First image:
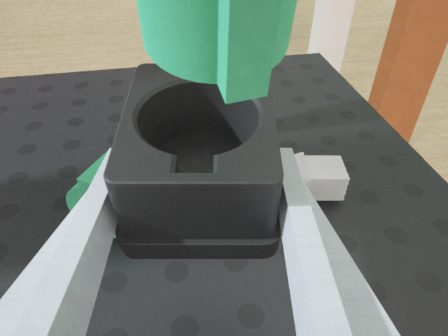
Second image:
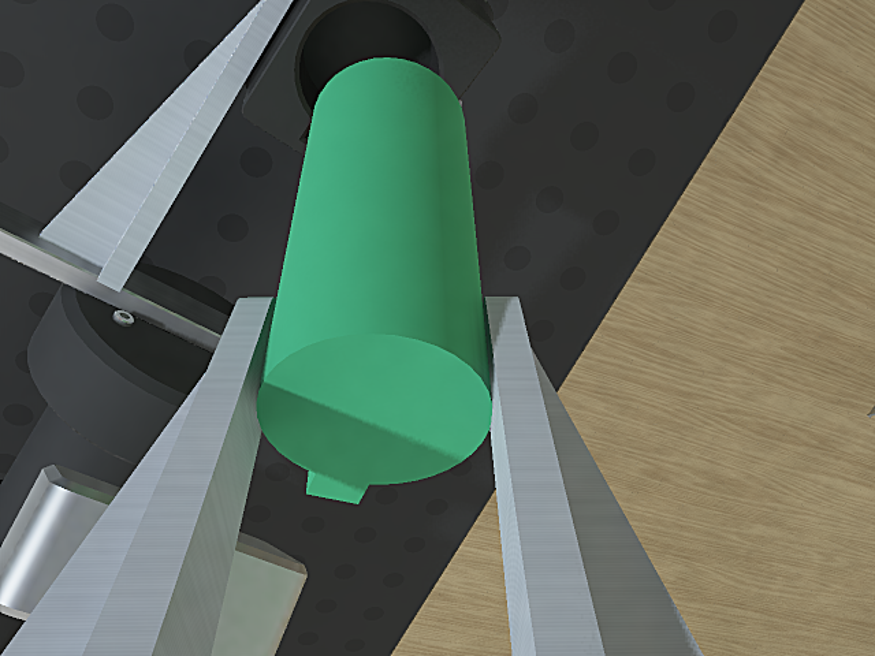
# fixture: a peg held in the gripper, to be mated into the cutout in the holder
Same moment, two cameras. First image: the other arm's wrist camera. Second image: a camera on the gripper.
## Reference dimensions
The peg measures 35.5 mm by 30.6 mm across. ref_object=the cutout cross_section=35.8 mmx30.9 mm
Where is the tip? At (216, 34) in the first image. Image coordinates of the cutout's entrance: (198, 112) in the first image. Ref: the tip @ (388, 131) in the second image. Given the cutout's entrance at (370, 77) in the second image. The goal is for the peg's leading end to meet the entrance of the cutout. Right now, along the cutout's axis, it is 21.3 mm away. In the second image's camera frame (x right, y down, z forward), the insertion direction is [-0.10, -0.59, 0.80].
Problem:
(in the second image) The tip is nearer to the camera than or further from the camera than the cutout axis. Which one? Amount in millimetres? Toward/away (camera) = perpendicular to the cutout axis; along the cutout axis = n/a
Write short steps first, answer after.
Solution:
The second image: tip at (388, 131), cutout at (370, 77)
The first image: tip at (216, 34), cutout at (198, 112)
Let g be the gap along the axis, d the offset away from the second image's camera, and s the offset to the right in the second image
s ≈ 2.7 mm
In the second image it looks 10.5 mm out along the axis: 0.3 g + 0.95 d - 0.02 s = 10.5
In the first image it looks 15.9 mm out along the axis: 0.8 g - 0.48 d + 0.36 s = 15.9
Solving: g = 21.3 mm, d = 4.4 mm
So: 4.4 mm further
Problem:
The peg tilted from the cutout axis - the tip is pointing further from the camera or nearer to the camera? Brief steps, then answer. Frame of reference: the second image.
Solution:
If it were straight, the peg would be seen about 21° from end-on
It's seen about 29° from end-on
Its tail end leans 29 - 21 = 8° further from the camera, so its tip points nearer to the camera
So: nearer
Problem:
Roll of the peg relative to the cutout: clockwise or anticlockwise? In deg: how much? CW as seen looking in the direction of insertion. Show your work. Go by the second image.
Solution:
Across its tip, its midline runs from (315, 106) to (458, 154)
Matched to the cutout, that would run from (324, 88) to (447, 170)
So it's rolled about 16° anticlockwise
So: 16° anticlockwise
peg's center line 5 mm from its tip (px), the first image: (216, 12)
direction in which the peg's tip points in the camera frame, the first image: [-0.02, 0.58, 0.81]
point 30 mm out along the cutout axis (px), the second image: (374, 127)
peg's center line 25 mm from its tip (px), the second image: (385, 202)
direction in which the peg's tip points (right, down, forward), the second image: [-0.02, -0.70, 0.72]
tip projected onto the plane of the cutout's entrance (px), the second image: (384, 95)
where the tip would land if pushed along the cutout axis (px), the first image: (217, 115)
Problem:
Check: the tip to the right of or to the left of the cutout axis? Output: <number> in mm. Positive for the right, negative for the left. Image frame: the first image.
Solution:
+4.8
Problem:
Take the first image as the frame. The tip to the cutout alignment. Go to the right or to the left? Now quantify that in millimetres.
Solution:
4.8 mm left
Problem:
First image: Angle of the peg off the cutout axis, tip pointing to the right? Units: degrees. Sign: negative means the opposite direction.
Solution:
-1
